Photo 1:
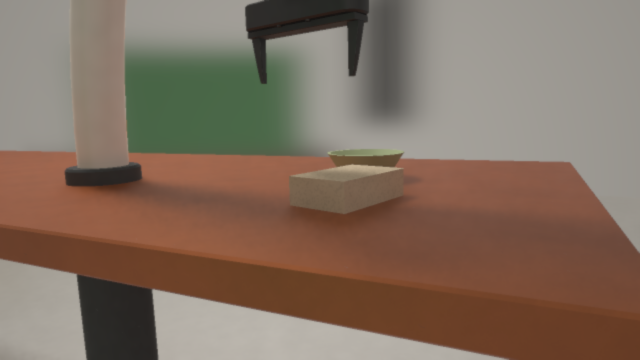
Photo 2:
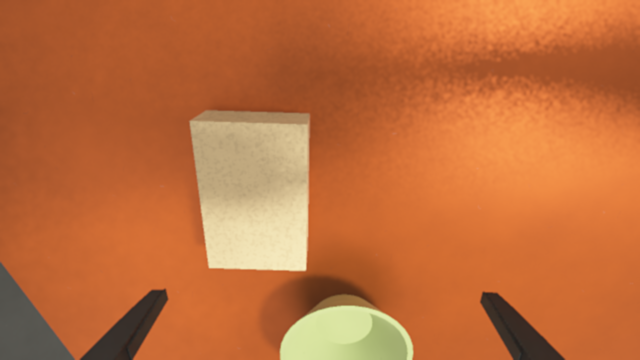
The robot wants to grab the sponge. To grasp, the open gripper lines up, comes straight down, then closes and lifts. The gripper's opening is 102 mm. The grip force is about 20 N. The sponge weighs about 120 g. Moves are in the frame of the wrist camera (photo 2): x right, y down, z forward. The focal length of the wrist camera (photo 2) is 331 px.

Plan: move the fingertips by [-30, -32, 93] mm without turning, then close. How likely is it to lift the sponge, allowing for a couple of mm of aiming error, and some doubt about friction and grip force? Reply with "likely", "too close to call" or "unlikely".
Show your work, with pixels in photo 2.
Open fingertips: [188, 188] and [356, 189]
Their height above the table: 13 mm
Way in: clear.
The fingers overlap it by 13 mm from their tips.
Width at the pads: 60 mm
Once gripped, the pads press on it head-on.
Weight: about 120 g
Center of mass: [257, 193], 3 mm horizontally from the middle of where it's gripped
The pads can hold that.
Answer: likely
